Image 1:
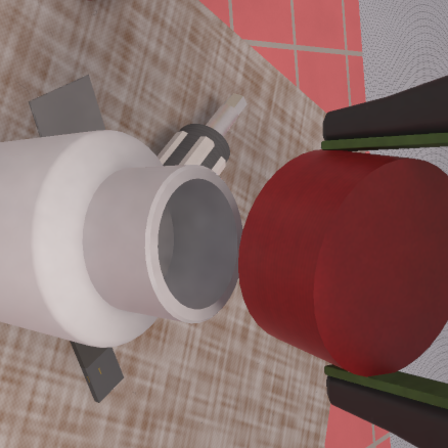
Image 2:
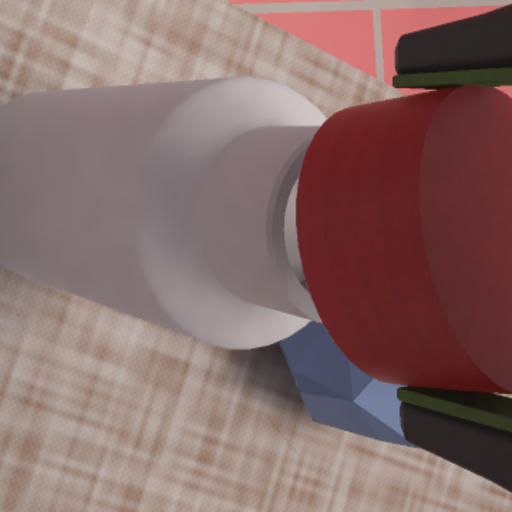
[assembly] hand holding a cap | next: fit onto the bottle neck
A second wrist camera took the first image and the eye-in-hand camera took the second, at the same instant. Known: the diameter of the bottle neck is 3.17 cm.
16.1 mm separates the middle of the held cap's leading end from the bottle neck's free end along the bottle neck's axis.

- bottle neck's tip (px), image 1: (199,243)
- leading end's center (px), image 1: (313,246)
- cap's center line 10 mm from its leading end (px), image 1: (364,261)
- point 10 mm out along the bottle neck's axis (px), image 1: (247,246)
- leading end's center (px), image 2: (381,240)
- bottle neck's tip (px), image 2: (350,226)
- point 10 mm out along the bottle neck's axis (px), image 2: (407,234)
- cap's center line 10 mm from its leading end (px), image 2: (460,236)
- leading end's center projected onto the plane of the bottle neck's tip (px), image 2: (291,227)
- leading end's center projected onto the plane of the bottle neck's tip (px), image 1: (233,241)

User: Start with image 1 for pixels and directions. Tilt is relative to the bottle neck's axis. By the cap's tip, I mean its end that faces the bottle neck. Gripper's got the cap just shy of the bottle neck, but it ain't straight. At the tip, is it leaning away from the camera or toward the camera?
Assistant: Away

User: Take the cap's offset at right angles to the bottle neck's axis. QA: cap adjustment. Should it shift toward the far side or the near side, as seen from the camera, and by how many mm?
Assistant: Near side, 12 mm

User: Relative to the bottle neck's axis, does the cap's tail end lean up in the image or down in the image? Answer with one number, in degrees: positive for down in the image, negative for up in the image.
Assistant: 11

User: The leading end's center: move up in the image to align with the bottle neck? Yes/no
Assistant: no
